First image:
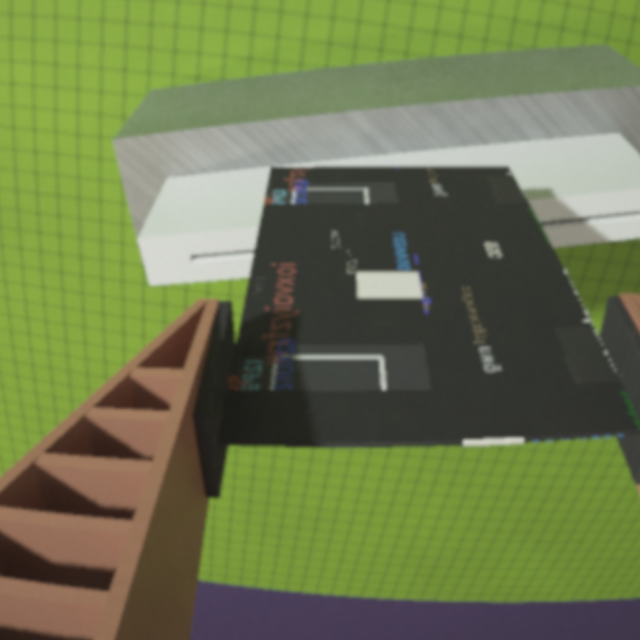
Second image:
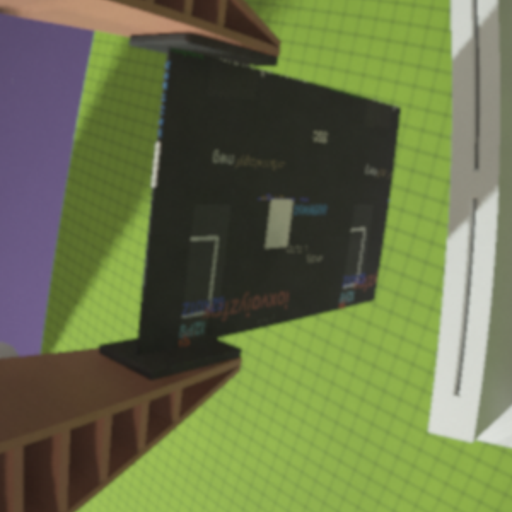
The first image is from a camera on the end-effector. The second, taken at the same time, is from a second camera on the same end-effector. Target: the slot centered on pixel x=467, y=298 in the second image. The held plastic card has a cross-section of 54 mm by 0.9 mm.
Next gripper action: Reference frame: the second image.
Turn the held plastic card 6 degrees anticlockwise, as seen from its rear end. Shift the held plastic card 28.5 mm toward the bottom of the picture and 16.6 mm nearer to the camera. Then push it straight in.
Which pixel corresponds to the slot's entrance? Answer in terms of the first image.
[299, 249]
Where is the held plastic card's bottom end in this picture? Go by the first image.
[391, 167]
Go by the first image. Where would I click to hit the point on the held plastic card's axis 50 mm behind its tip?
[413, 287]
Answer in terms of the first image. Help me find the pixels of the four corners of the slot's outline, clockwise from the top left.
[196, 256], [403, 236], [404, 241], [197, 260]
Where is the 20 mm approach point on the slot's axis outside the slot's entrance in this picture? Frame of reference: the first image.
[295, 292]
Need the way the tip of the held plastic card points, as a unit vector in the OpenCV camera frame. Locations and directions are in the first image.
[0.05, -0.45, 0.89]
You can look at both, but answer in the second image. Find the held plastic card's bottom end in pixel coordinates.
[388, 205]
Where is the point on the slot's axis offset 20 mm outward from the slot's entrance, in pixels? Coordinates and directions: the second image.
[439, 308]
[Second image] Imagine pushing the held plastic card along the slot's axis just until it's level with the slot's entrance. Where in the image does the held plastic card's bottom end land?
[400, 205]
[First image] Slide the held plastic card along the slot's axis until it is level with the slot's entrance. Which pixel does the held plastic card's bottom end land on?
[388, 154]
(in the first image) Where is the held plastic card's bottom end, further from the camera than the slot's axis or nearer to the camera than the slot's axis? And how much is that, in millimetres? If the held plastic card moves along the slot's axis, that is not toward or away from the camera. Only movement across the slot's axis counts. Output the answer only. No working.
nearer, 24.4 mm
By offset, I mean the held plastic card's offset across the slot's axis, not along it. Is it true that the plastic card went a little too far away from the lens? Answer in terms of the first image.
No
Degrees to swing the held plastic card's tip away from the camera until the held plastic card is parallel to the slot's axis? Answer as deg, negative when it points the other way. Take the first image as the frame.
0
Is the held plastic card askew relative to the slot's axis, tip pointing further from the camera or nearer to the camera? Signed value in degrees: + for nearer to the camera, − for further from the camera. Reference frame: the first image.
0
